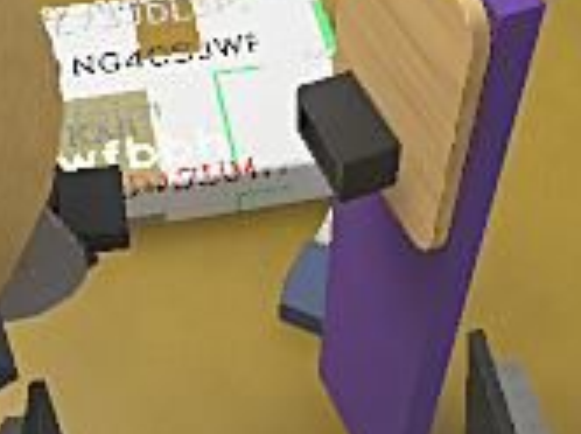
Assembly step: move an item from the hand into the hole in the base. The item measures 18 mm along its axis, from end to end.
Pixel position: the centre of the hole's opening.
[317, 144]
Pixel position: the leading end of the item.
[125, 205]
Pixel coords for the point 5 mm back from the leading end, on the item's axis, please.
[86, 210]
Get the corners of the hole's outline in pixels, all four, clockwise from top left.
[300, 104], [337, 163], [335, 186], [299, 127]
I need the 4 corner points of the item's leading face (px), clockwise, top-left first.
[120, 162], [128, 229], [130, 250], [122, 184]
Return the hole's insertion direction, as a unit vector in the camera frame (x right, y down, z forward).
[0.92, -0.29, 0.27]
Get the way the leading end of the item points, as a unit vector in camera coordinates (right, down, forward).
[0.98, -0.10, 0.16]
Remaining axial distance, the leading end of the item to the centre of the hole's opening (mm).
27.2 mm
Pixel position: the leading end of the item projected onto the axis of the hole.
[127, 207]
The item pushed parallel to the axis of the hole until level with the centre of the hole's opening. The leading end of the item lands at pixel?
[314, 143]
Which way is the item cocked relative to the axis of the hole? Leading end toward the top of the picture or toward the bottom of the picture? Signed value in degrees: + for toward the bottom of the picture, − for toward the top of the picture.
12
